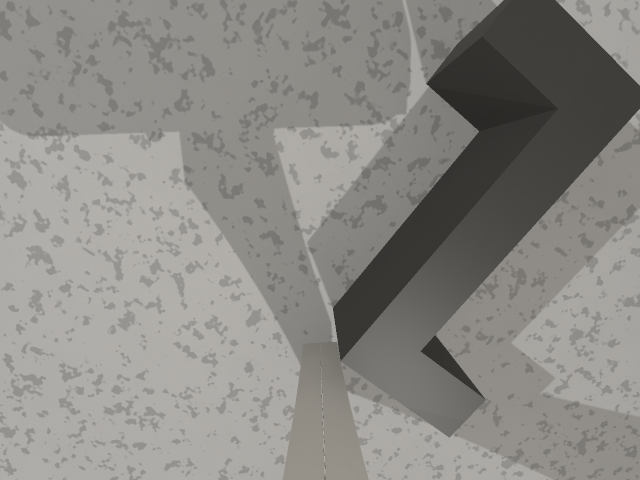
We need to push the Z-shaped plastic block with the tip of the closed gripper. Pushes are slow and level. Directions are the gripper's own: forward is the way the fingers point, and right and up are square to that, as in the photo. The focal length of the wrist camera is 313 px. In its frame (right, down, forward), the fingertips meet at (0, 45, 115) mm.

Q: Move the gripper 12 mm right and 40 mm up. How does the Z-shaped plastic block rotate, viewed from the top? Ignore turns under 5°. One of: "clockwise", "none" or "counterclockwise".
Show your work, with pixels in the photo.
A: The push goes from (320, 361) to (351, 255).
In the photo, it goes mostly up.
The center of mass is at (453, 227). Projected to the push's height, it's at (436, 221).
The push's line passes left of the center of mass.
Pushing up, left of the center of mass, turns it clockwise.
Answer: clockwise

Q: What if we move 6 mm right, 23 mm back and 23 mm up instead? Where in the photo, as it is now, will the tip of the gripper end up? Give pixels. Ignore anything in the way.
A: (340, 335)
